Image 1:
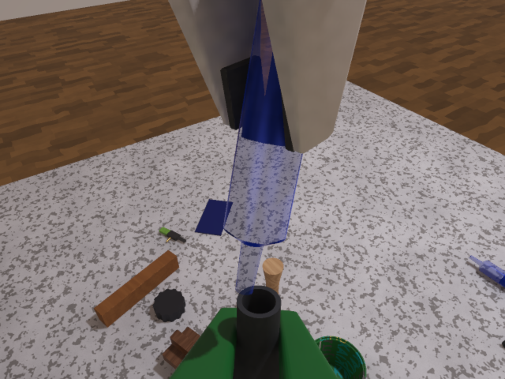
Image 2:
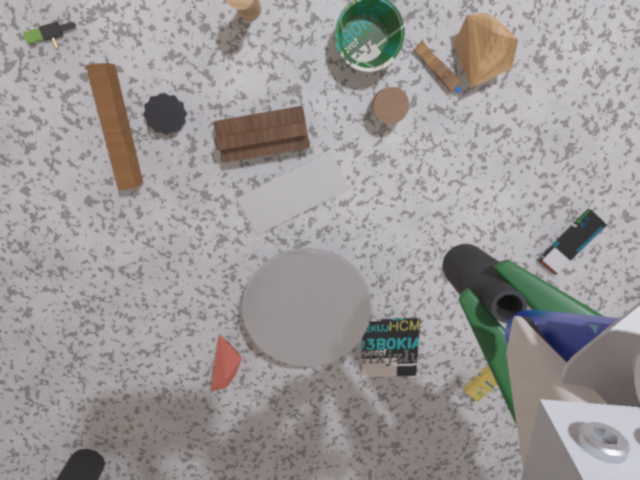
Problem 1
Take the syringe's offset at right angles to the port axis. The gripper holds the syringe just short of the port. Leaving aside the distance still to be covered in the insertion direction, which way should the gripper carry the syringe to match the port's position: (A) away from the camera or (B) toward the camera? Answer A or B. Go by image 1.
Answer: A
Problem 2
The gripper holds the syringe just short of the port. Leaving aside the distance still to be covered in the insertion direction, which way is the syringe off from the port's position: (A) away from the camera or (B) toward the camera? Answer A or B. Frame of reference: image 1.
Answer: B
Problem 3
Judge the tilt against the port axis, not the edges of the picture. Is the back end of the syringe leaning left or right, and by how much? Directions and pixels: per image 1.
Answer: Right, 9°
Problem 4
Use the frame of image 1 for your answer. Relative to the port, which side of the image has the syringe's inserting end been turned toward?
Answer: Left
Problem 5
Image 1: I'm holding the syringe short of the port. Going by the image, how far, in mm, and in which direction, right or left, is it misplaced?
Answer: 4.0 mm, left
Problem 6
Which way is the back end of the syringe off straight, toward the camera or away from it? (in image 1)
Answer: Away from the camera, by 14°.
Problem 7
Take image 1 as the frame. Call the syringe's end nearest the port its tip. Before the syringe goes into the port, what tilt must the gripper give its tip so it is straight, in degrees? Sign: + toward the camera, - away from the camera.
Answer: -14°
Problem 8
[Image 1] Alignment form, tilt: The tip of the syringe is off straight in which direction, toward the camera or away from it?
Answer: The tip is off straight by 14° toward the camera.
